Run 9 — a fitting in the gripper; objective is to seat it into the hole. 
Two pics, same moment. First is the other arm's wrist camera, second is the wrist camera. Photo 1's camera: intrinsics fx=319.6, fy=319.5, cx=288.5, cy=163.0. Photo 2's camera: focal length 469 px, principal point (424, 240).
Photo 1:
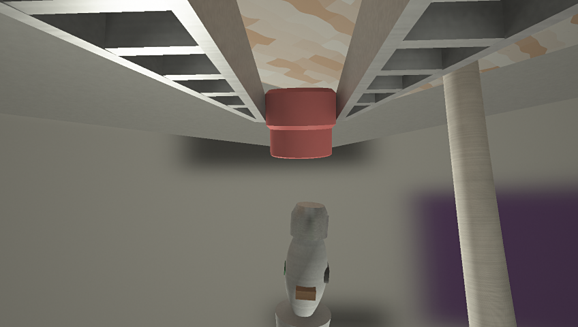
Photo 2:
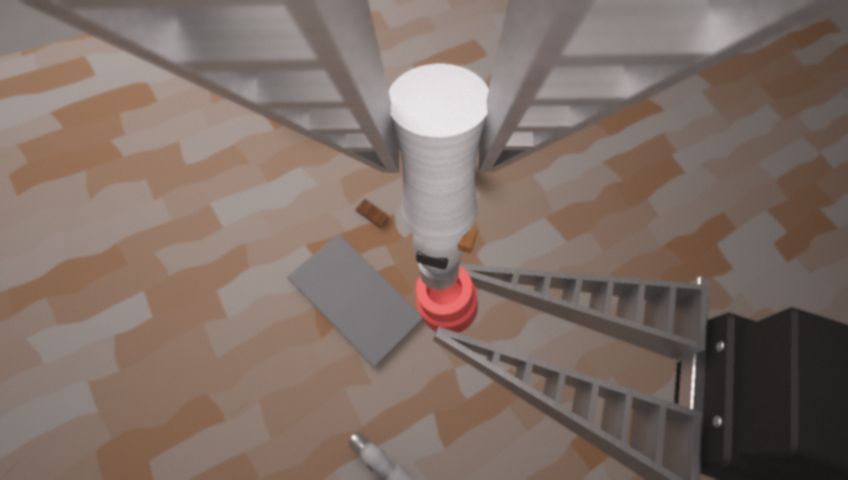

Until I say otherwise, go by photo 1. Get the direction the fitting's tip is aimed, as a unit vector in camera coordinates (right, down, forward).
[0.06, -0.99, -0.08]
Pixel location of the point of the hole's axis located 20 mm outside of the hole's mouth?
(301, 201)
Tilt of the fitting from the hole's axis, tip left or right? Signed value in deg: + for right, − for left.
4.4
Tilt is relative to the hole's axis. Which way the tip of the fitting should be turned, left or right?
It should be turned to the left.
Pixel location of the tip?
(310, 204)
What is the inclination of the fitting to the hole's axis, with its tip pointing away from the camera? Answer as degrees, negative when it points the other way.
5.2
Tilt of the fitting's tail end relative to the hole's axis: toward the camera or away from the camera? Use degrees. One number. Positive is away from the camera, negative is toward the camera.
-5.2
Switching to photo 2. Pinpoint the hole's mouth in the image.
(444, 287)
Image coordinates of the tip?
(439, 276)
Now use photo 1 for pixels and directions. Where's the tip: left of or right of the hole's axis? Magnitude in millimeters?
3.7 mm right
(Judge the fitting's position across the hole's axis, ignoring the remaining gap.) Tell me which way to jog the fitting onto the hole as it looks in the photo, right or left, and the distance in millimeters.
Left, 3.7 millimeters
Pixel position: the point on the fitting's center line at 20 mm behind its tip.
(307, 251)
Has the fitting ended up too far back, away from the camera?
No
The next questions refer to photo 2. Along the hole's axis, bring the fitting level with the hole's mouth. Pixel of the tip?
(444, 295)
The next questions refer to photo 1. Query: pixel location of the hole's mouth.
(301, 154)
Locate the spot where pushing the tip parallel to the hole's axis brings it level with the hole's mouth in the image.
(310, 154)
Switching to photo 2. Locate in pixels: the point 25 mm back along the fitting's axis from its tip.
(439, 244)
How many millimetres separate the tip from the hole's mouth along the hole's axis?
21.2 mm
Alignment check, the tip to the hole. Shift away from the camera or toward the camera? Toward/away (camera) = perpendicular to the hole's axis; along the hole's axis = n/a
Away
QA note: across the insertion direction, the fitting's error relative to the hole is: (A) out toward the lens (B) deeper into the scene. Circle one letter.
A
